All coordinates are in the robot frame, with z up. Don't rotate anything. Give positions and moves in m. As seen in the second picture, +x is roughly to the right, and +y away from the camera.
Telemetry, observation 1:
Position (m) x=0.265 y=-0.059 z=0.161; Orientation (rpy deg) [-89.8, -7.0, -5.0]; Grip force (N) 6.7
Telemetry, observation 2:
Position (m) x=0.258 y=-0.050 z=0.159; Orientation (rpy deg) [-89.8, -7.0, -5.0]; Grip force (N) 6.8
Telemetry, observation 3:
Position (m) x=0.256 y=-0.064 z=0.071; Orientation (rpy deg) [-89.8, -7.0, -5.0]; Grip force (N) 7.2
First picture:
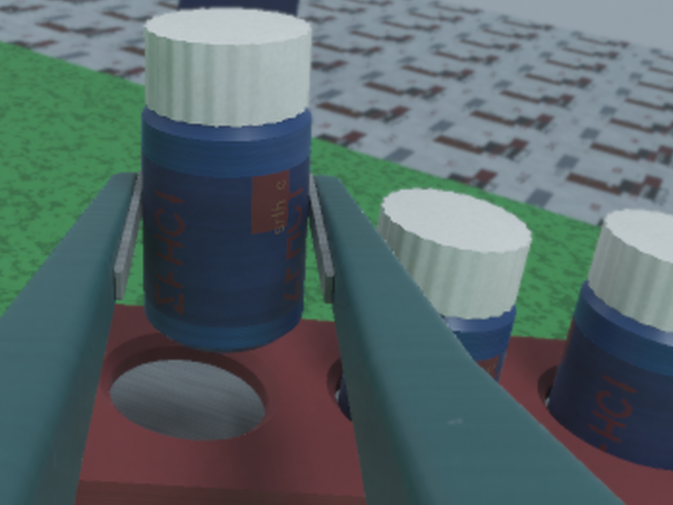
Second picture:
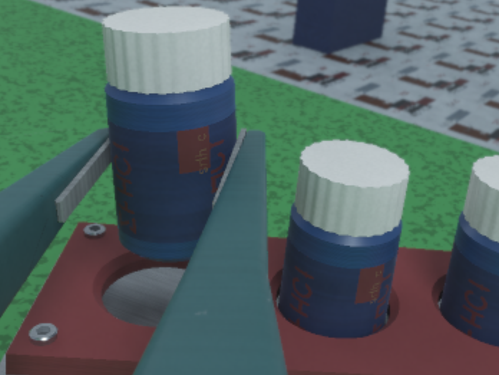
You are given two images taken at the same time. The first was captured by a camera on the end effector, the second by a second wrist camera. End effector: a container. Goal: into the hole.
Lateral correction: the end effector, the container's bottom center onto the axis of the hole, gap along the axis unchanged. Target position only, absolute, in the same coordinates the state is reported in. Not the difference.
x=0.253 y=-0.060 z=0.071

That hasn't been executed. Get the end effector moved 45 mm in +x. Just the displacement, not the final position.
x=0.045 y=0.000 z=0.000

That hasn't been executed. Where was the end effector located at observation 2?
x=0.258 y=-0.050 z=0.159
